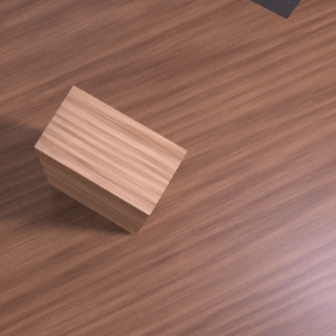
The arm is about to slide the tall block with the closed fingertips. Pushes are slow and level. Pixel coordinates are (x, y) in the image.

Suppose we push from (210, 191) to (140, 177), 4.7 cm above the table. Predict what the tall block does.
It slides along with almost no turn.

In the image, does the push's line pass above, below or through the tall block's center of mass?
Through it

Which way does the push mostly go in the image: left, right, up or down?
left
